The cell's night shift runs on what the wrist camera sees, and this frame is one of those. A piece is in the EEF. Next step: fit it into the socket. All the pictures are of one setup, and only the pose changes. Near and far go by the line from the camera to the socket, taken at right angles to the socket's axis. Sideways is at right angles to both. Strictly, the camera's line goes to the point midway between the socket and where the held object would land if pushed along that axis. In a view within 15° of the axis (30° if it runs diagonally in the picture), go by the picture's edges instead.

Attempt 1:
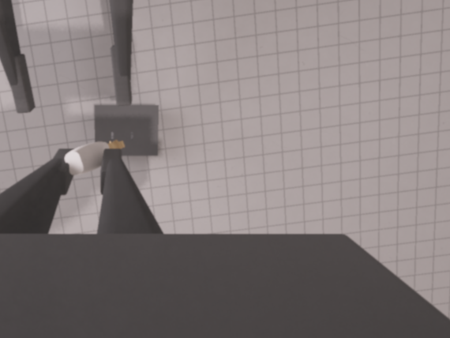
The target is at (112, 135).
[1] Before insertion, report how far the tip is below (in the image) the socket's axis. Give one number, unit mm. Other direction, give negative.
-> 3
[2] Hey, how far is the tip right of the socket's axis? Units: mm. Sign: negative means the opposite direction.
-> 6
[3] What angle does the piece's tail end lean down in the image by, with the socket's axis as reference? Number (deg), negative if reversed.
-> -2.8

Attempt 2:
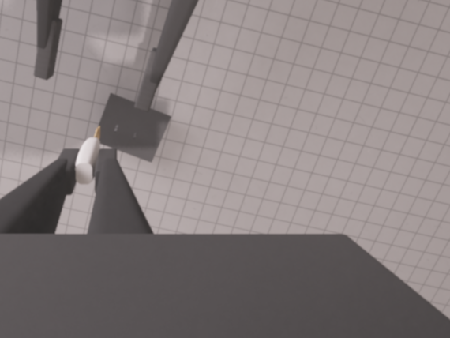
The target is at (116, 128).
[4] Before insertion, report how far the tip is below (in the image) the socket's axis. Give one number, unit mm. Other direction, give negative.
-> -1
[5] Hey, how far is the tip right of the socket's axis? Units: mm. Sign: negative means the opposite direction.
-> -9
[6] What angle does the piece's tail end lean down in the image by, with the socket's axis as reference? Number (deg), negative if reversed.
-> 1.0

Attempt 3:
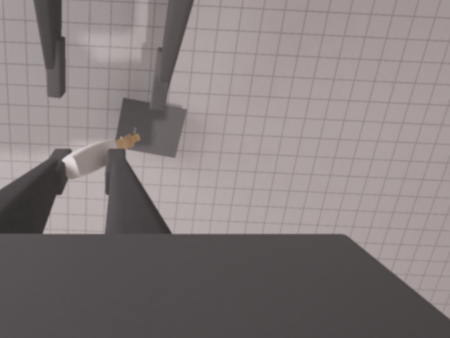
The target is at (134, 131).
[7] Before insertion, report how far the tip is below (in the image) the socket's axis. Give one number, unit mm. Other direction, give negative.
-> 0
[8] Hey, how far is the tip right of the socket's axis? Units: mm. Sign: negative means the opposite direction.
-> 2
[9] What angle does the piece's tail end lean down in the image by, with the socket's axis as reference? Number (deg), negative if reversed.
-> -4.1

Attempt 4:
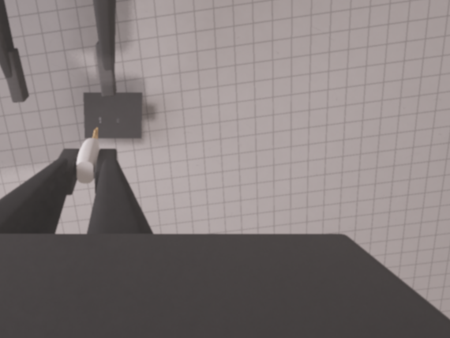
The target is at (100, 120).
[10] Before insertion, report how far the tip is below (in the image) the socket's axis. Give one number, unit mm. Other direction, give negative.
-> 0
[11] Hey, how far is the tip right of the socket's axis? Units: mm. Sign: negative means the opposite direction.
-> 0
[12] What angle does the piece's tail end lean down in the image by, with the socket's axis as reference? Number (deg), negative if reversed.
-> 0.0

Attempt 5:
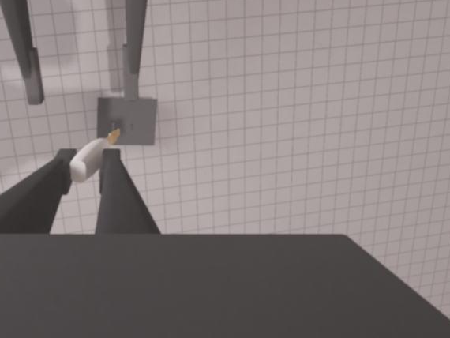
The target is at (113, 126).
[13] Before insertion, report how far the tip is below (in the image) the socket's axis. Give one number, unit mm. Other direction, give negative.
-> -1
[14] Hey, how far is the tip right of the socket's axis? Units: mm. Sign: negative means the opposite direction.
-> 1
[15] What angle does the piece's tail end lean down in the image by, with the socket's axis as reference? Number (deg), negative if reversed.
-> 1.6

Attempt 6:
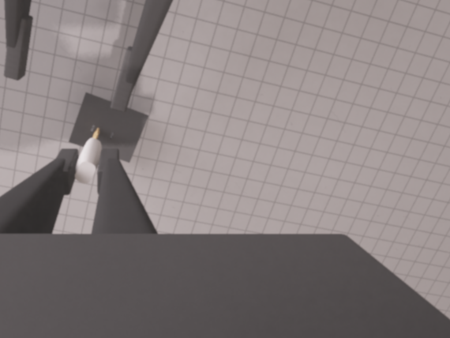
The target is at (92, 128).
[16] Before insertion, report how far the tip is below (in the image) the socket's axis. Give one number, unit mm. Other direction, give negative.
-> 1
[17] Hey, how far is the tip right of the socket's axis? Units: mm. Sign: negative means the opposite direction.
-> 2
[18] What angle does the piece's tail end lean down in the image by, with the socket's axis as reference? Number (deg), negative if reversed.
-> -1.4

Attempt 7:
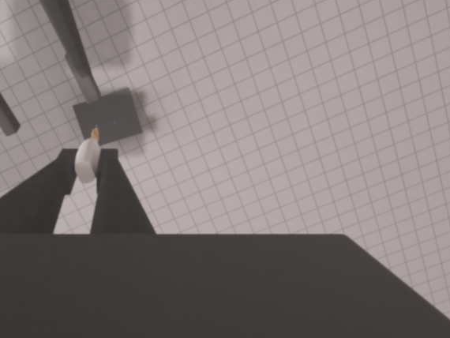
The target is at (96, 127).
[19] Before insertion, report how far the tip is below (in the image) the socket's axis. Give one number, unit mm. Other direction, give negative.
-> -4
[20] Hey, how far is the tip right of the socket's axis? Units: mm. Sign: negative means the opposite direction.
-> 2
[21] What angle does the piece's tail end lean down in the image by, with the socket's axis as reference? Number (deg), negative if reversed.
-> 0.0

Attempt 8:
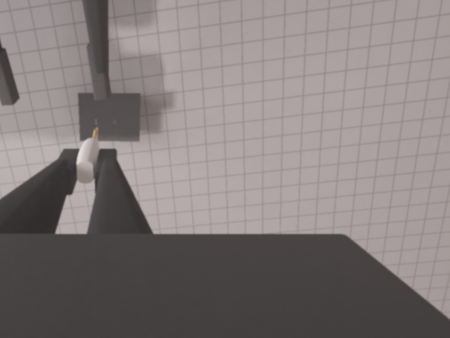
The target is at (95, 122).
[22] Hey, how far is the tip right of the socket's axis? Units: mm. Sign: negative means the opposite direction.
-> 2
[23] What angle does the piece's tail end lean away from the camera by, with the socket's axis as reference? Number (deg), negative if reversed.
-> -4.0
